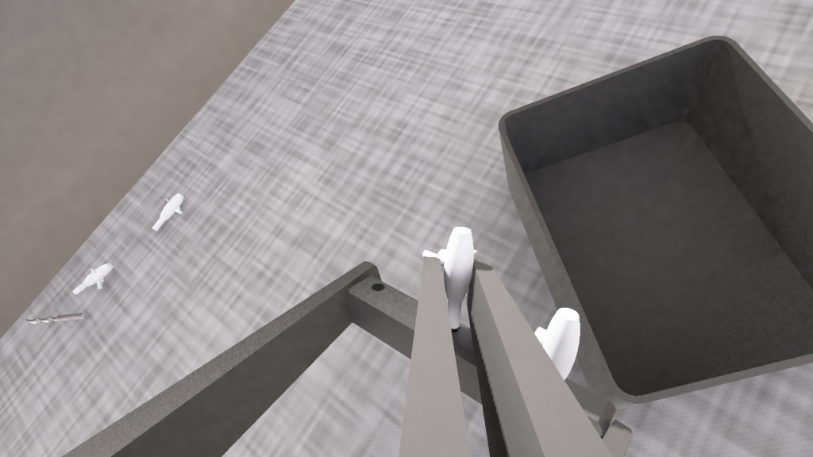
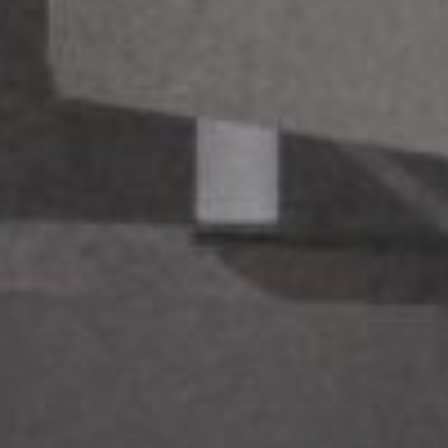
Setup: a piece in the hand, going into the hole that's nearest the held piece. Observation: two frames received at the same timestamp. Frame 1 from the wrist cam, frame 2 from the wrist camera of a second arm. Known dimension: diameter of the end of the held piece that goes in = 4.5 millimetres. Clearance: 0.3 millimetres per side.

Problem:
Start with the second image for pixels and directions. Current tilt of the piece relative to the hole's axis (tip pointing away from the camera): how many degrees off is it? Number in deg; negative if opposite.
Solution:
-3

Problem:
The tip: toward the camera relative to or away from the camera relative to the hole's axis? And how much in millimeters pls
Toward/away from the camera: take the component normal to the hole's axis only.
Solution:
0.0 mm

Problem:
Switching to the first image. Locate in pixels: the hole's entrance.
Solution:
(452, 327)

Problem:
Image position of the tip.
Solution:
(452, 325)

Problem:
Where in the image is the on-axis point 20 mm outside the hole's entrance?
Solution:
(457, 277)

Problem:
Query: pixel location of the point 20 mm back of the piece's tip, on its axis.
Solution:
(457, 272)

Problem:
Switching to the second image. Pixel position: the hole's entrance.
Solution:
(237, 236)

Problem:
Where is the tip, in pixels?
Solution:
(237, 220)

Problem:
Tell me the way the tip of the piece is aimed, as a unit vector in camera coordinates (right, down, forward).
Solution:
[0.00, 1.00, -0.02]

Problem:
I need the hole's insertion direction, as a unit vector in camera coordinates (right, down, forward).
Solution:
[-0.04, 1.00, 0.04]

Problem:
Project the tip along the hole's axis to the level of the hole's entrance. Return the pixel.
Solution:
(237, 236)

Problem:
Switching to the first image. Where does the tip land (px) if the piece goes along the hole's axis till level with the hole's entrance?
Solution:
(452, 327)
